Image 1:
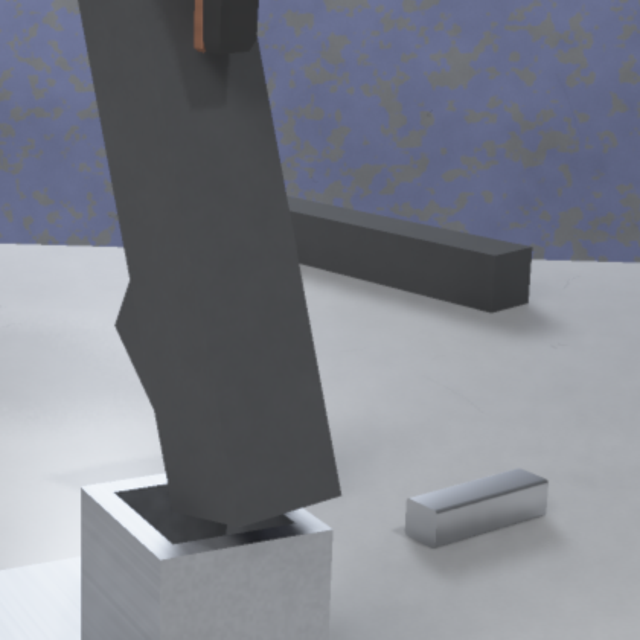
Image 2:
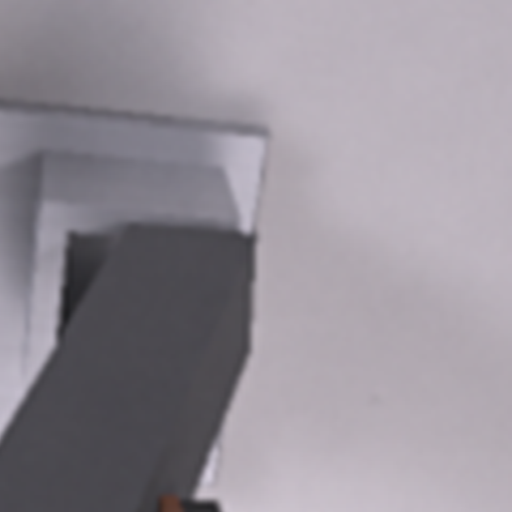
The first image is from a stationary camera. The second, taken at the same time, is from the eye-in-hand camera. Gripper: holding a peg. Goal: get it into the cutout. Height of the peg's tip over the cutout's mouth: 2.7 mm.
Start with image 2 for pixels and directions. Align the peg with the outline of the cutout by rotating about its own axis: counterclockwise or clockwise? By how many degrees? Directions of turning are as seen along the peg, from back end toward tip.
6° clockwise
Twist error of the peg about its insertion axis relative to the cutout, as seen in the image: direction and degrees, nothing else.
counterclockwise 6°
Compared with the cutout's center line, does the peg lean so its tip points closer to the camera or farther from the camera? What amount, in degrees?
1° closer
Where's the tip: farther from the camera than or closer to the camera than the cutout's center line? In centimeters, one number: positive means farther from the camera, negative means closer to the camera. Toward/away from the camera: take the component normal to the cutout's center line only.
-0.20
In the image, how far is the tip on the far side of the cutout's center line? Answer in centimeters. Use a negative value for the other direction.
-0.20
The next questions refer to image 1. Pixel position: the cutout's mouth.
[201, 507]
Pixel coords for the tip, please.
[255, 503]
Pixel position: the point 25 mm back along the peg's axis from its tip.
[221, 321]
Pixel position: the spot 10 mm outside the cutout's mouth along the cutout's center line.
[202, 439]
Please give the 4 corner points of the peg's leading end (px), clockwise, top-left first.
[172, 511], [269, 482], [341, 495], [239, 527]
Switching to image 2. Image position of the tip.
[190, 287]
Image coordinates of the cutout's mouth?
[130, 306]
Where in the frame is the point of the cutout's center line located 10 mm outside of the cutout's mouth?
[133, 333]
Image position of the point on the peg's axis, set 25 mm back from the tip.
[151, 369]
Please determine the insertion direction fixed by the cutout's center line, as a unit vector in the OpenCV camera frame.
[0.00, -0.45, 0.89]
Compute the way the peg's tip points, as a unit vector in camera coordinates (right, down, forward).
[0.25, -0.50, 0.83]
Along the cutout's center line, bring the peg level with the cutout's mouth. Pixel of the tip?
[189, 281]
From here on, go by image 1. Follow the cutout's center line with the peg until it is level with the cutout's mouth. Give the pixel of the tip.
[254, 522]
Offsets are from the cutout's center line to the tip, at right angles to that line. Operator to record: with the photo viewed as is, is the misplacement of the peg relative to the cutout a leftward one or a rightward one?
Rightward
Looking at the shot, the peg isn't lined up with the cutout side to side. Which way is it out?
Right
